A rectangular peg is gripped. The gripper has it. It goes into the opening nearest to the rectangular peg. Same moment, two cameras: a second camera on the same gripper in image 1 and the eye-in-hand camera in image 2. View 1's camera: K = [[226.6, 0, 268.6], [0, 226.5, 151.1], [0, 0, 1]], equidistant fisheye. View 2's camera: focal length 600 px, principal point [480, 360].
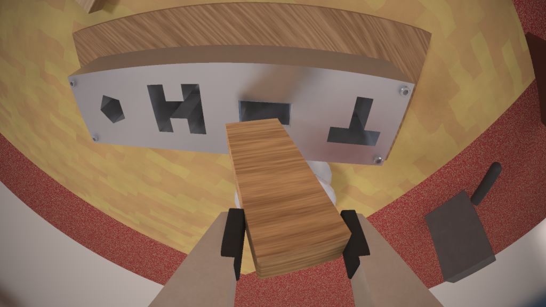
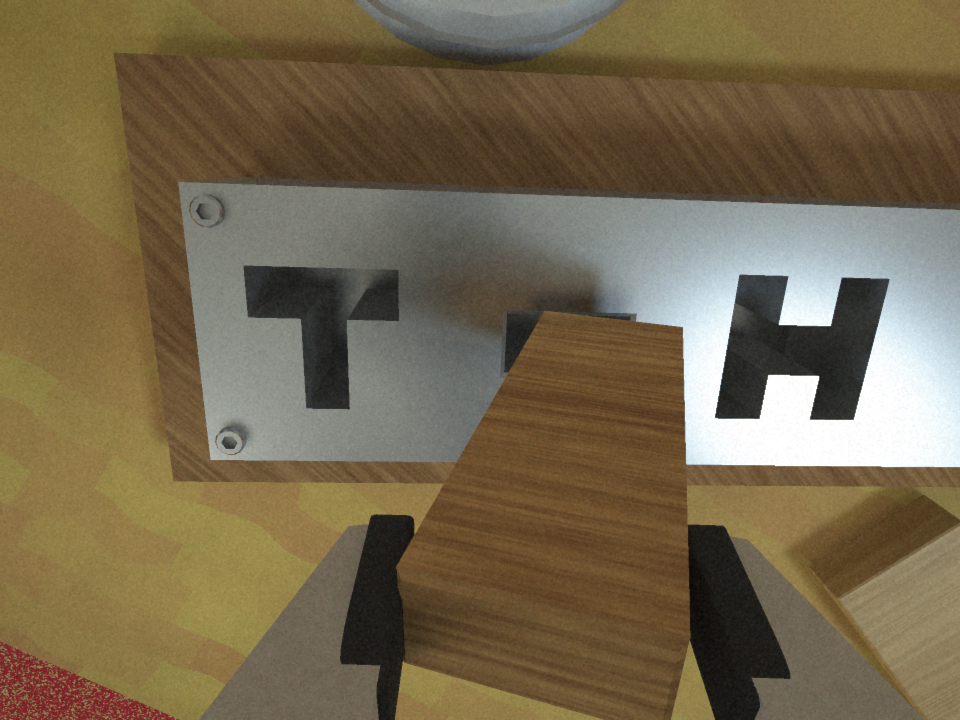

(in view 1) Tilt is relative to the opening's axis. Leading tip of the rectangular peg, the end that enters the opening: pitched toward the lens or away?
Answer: Away
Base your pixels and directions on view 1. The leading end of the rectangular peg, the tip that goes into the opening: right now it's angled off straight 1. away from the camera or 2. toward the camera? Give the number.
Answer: 1
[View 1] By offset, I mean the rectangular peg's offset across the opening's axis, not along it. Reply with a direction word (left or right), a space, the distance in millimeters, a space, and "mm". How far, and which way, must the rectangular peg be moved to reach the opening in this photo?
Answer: right 5.2 mm
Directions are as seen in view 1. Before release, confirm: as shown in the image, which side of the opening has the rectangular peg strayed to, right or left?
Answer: Left
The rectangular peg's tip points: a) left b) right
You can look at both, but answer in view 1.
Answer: a
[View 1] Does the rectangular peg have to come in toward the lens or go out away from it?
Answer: in
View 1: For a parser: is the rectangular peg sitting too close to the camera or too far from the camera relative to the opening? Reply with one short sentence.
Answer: It is too far from the camera.
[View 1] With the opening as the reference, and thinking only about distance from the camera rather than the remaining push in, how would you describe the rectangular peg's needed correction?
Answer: Closer to the camera
